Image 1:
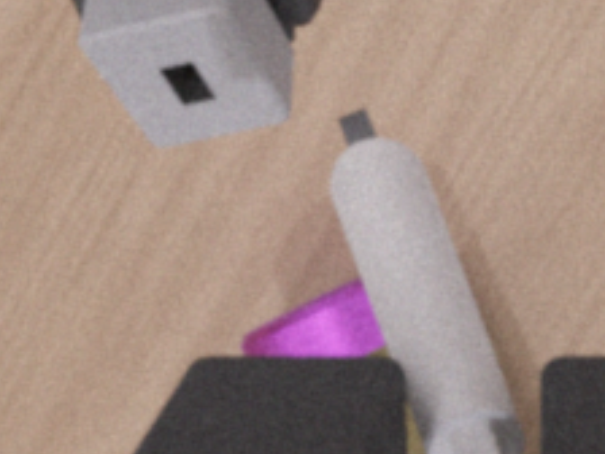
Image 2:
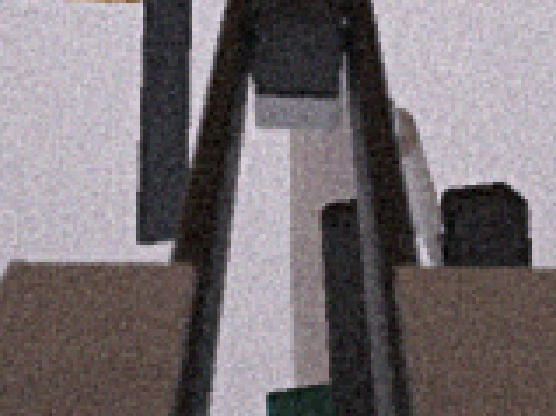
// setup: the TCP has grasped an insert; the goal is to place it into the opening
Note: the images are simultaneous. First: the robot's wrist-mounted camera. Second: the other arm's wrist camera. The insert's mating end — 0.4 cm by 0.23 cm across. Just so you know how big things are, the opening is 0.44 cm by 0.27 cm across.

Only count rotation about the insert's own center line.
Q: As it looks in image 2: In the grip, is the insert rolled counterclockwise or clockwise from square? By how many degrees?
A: Clockwise, 11 deg
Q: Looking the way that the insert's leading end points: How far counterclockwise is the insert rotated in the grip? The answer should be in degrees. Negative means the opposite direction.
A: +11
